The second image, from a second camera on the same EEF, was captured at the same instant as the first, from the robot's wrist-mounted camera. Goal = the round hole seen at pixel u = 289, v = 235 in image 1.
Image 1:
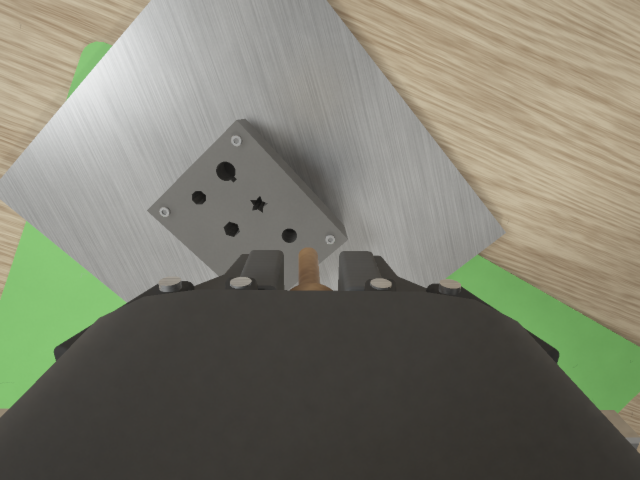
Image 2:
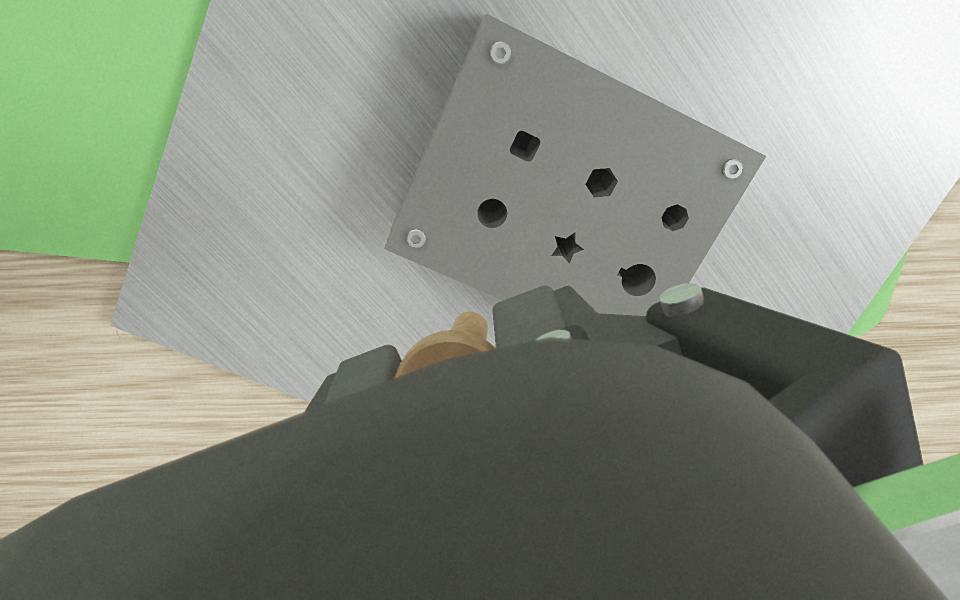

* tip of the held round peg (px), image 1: (308, 255)
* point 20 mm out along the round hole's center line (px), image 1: (286, 252)
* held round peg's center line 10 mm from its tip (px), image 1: (308, 272)
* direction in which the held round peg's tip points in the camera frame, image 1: [-0.05, -0.47, 0.88]
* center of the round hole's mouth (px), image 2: (492, 213)
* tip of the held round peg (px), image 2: (470, 328)
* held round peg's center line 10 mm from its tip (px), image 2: (465, 346)
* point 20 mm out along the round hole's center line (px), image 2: (496, 239)
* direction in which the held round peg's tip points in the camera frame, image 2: [0.07, -0.24, 0.97]
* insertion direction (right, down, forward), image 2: [-0.02, -0.37, 0.93]
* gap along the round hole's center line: 41 mm
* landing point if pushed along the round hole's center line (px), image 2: (468, 255)
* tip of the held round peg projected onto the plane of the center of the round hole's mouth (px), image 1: (309, 220)
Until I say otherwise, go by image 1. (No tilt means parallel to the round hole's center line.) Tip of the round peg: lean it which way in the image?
Right
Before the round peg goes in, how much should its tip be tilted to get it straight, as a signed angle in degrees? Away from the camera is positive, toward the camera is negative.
+8.4°
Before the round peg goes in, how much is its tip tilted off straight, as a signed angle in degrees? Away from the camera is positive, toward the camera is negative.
-8.4°
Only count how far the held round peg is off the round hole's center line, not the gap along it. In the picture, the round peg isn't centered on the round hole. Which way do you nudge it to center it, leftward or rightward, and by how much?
Leftward, 8 mm
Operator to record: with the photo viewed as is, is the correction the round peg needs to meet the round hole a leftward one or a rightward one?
Leftward
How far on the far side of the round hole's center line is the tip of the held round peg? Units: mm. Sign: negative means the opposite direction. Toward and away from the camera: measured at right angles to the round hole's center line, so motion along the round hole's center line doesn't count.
-8
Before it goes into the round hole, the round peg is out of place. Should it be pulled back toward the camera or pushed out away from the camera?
Pushed out
